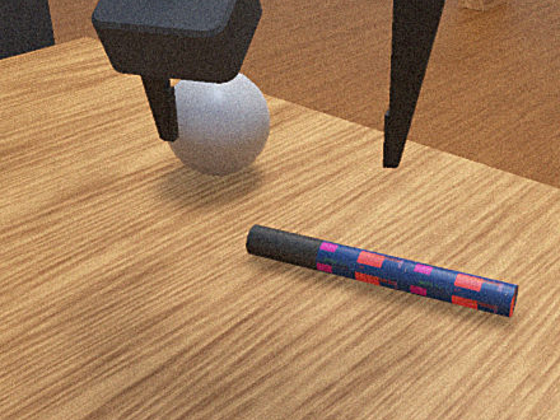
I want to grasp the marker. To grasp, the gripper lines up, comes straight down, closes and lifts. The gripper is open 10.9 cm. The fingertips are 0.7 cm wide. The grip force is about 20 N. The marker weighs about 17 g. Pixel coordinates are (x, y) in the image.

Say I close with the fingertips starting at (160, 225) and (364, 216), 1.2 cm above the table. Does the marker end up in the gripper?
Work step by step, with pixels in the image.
Way in: clear.
Between the pads: nothing. They close 0.3 cm to the side of it.
Answer: No
